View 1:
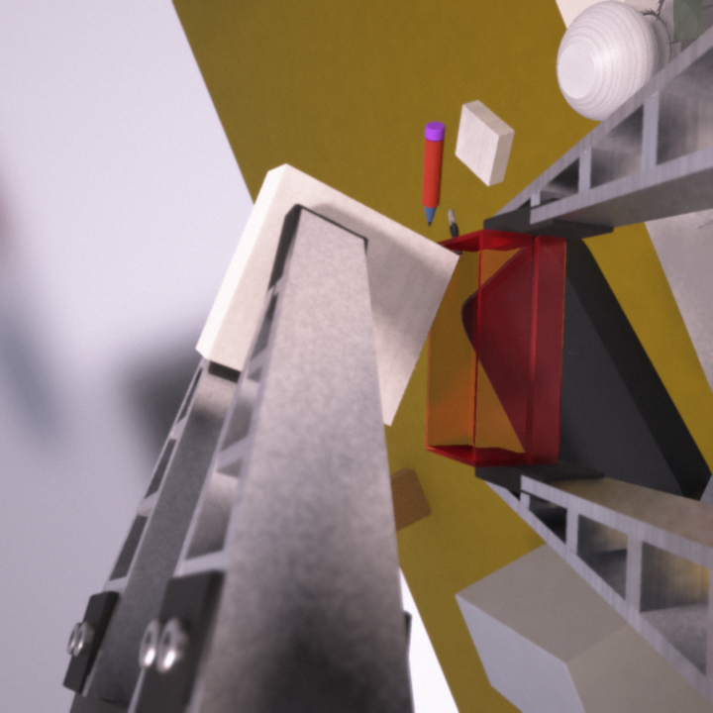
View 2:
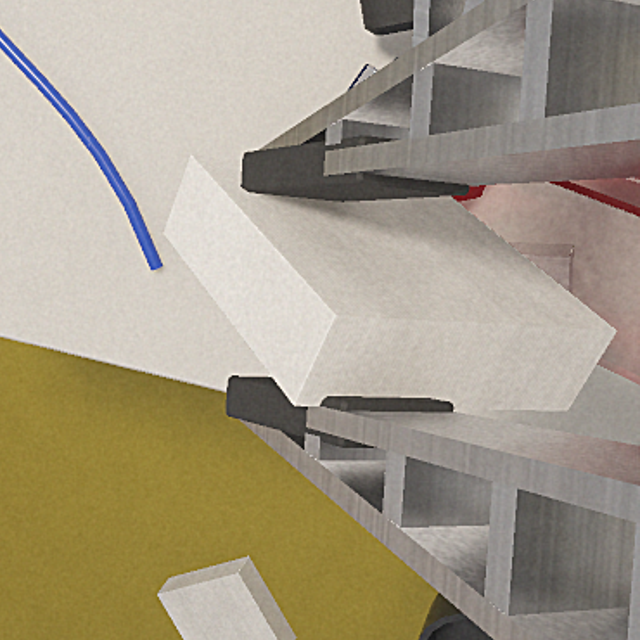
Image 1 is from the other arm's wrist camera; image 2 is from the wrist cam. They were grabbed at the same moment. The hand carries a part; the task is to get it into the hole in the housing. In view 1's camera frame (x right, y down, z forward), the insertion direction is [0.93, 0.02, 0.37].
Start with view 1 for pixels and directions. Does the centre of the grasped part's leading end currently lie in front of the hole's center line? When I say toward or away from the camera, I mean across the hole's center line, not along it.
No
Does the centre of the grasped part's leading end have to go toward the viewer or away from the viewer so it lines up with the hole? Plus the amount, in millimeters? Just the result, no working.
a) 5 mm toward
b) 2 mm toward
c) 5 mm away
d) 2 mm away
a
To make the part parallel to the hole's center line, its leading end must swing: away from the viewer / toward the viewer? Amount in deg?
4.2° toward
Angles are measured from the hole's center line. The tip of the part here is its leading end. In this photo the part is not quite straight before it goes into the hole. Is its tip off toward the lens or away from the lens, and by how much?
Away from the lens, 4.2°
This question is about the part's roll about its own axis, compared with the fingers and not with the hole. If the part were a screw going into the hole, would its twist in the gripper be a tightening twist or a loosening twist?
It would be a tightening twist of 30.7 degrees.
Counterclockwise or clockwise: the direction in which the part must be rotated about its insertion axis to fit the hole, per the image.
counterclockwise
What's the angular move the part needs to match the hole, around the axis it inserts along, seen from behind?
7.0 degrees counterclockwise
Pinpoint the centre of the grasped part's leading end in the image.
(411, 337)
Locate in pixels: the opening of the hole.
(451, 347)
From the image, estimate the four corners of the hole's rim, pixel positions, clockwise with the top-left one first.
(433, 248), (480, 235), (472, 461), (427, 445)
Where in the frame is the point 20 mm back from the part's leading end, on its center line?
(340, 305)
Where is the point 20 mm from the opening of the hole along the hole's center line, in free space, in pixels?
(373, 345)
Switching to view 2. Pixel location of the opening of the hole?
(547, 257)
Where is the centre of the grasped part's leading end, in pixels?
(495, 287)
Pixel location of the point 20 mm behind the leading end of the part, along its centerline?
(386, 279)
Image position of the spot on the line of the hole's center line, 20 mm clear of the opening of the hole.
(475, 277)
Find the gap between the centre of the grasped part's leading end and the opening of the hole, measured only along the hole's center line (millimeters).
8
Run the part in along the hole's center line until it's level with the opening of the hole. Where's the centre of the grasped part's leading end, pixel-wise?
(524, 278)
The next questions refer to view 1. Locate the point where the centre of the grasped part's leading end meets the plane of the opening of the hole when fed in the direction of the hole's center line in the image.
(442, 338)
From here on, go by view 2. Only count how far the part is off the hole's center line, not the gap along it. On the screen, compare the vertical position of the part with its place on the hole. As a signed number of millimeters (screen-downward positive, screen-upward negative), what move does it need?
-2 mm
